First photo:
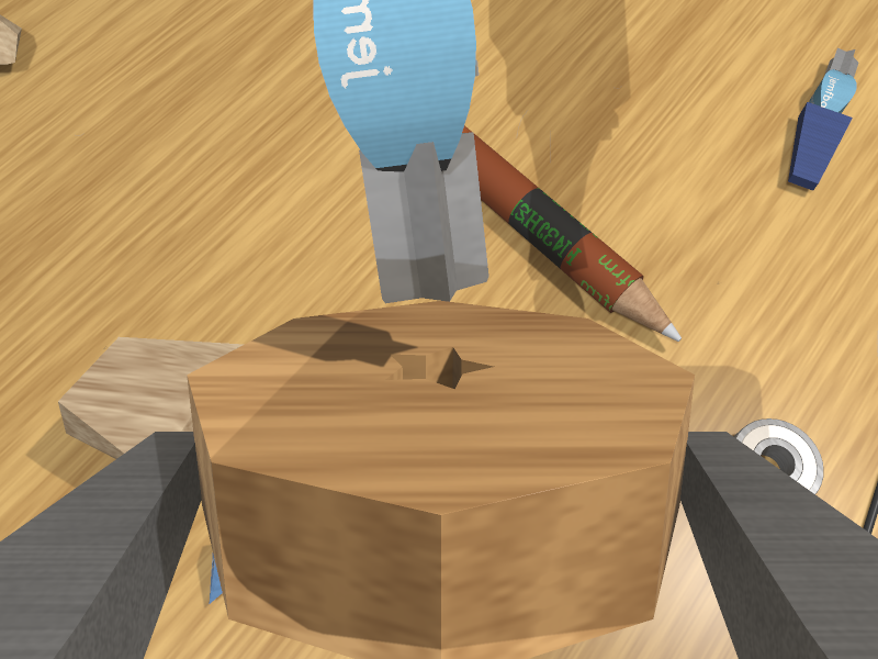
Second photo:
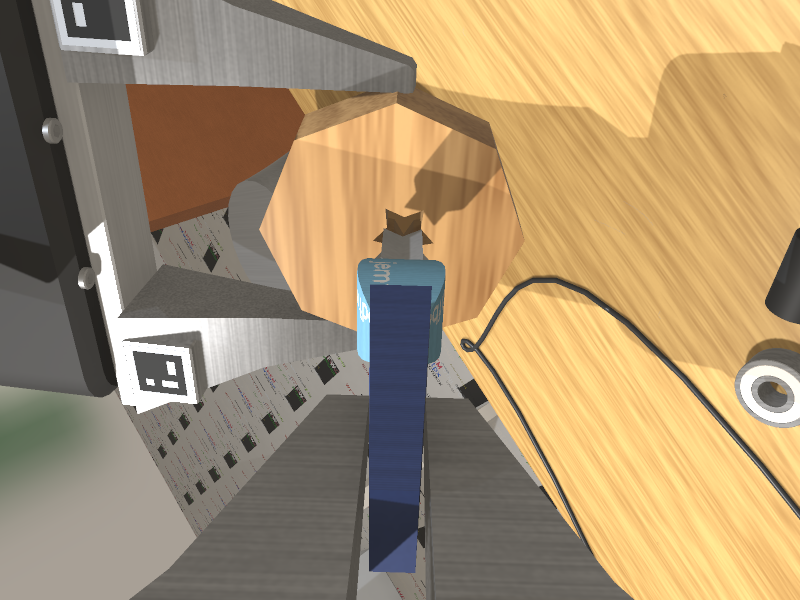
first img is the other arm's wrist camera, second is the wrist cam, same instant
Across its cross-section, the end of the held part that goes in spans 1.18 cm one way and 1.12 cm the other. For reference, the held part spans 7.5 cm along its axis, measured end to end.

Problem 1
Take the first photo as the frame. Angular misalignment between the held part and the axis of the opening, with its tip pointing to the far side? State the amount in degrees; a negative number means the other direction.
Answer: 0
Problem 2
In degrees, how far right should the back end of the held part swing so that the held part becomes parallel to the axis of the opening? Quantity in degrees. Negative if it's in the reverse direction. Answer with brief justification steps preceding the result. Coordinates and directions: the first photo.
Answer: Tip at (431, 288)
20 mm back along its center line: (405, 92)
If it were straight, that would be at (430, 91)
The difference has a component of 25.2 px left
At about 10.24 px/mm, that's 25.2 / 10.24 = 2.5 mm
Its back end leans asin(2.5 / 20) = 7° that way, so its tip points right
Answer: 7
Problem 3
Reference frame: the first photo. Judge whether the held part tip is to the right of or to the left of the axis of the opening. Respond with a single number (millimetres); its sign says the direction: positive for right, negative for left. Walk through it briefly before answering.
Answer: Tip at (431, 288), opening at (435, 366)
Gap along the axis ≈ 8.9 mm
Pushed straight in, it lands at (431, 367)
Its miss has a component of 3.5 px left
Scale that way ≈ 9.09 px/mm
Offset = 3.5 / 9.09 = 0.4 mm
Answer: -0.4
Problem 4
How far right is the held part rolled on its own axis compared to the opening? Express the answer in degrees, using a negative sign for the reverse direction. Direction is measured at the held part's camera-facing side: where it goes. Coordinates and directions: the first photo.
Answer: 1
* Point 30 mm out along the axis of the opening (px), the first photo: (434, 79)
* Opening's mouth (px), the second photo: (403, 233)
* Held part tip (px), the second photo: (402, 252)
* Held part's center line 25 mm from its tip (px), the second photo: (400, 308)
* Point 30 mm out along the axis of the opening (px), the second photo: (400, 313)
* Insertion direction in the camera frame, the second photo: [0.02, -0.54, 0.84]
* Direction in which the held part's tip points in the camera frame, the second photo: [0.01, -0.43, 0.90]
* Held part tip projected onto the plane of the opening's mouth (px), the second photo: (402, 231)
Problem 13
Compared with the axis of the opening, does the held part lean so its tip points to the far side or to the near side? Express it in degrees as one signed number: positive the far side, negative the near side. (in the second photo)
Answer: 7
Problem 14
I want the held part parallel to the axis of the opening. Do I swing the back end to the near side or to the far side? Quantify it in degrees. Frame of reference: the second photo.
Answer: Far side, 7°
